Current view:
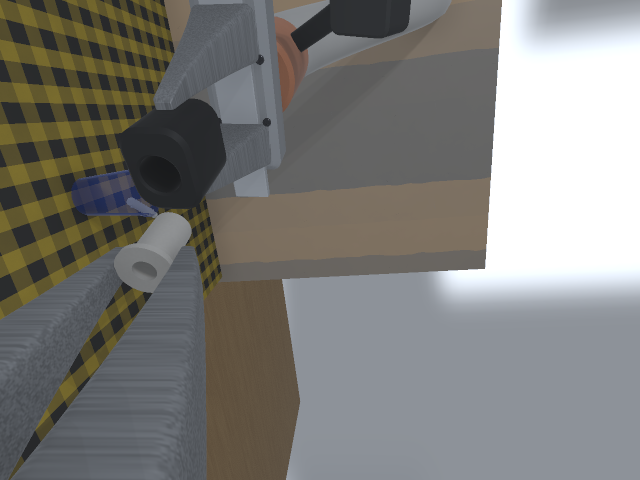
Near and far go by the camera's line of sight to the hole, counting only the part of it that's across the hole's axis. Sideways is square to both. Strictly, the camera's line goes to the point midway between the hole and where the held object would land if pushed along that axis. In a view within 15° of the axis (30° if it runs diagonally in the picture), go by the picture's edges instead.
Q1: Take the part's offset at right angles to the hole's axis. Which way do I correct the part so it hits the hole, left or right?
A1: left
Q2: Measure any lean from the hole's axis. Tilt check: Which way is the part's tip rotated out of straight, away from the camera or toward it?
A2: The tip is rotated 6° away from the camera.
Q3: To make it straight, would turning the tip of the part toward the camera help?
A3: Yes
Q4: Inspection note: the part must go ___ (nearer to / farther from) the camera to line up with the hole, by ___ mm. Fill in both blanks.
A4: Nearer to, 2.6 mm
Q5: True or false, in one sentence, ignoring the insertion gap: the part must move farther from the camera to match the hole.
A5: False, it must not move farther from the camera.
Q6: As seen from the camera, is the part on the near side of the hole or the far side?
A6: far
